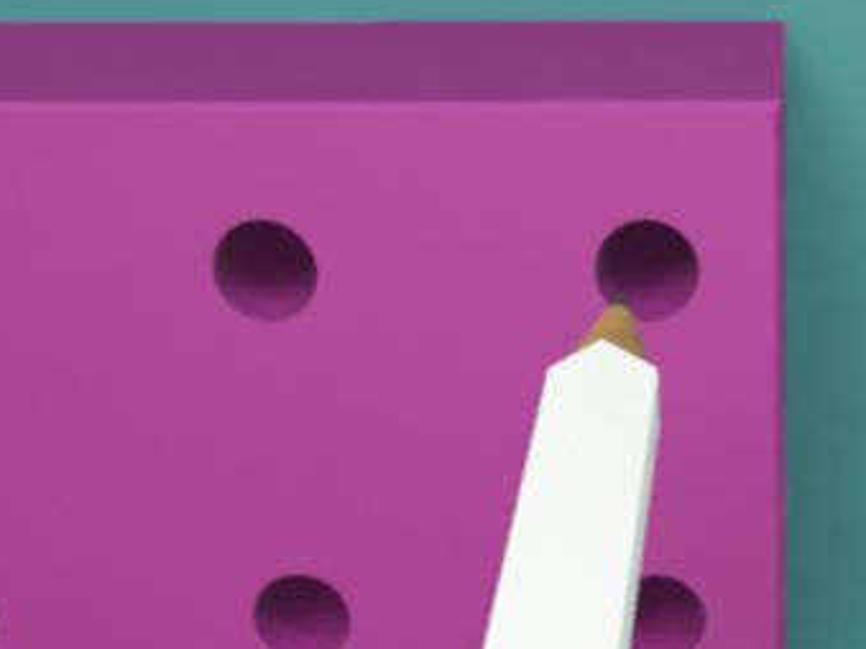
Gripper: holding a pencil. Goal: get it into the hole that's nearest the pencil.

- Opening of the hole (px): (647, 270)
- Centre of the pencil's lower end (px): (622, 298)
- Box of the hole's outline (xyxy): [594, 219, 699, 321]
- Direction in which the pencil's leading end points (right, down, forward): [0.02, -0.55, 0.83]
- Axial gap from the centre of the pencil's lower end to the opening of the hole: 25.8 mm
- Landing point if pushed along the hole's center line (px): (643, 200)
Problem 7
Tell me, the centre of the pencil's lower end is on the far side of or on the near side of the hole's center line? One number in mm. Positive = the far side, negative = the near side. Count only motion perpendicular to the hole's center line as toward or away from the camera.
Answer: -5.7
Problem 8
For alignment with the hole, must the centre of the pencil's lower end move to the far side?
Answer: Yes
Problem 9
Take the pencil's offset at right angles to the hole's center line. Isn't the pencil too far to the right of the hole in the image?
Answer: No
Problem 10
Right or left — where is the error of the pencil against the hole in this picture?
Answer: Left
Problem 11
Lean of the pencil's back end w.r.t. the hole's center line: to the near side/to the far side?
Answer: Far side
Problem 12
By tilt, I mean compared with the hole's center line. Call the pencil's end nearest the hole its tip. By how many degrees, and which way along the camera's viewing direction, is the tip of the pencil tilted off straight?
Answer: 4° toward the camera
